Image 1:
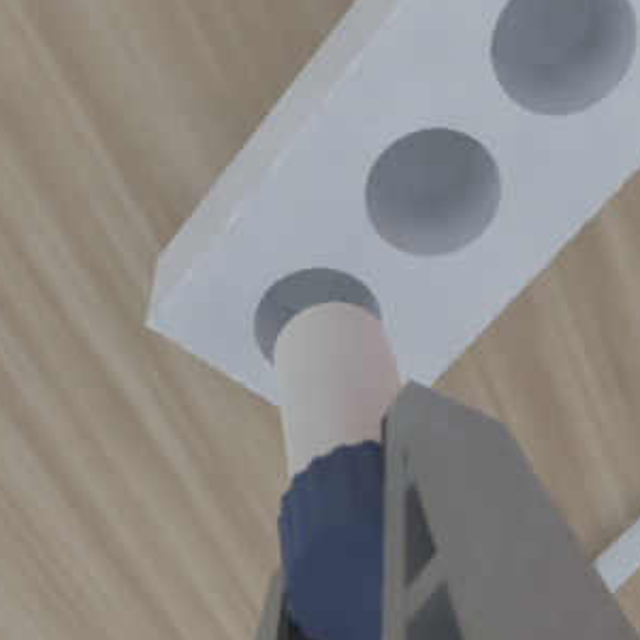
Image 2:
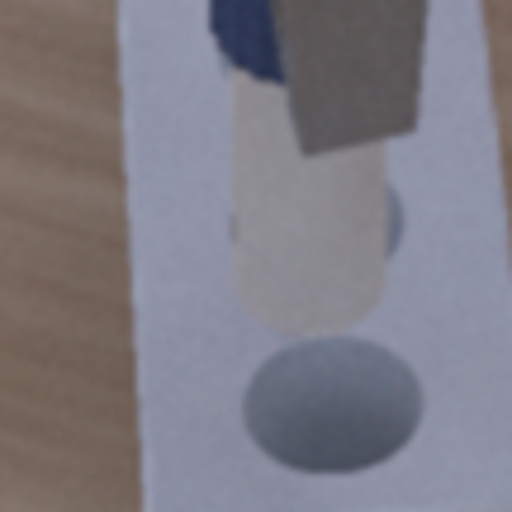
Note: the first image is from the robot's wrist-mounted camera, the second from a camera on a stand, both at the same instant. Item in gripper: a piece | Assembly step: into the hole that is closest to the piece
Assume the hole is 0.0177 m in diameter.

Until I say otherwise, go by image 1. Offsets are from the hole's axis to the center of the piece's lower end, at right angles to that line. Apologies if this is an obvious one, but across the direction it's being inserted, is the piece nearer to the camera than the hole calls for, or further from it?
nearer
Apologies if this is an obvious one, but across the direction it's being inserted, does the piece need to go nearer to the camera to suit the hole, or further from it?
further
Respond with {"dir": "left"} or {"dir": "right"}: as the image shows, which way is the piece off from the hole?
{"dir": "right"}
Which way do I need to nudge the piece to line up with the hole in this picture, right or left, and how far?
Left, 1 mm
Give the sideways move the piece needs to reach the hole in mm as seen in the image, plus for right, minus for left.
-1 mm
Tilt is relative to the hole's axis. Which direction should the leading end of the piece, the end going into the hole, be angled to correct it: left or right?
right
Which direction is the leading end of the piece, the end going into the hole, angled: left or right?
left
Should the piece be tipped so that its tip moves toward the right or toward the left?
Its tip should move toward the right.
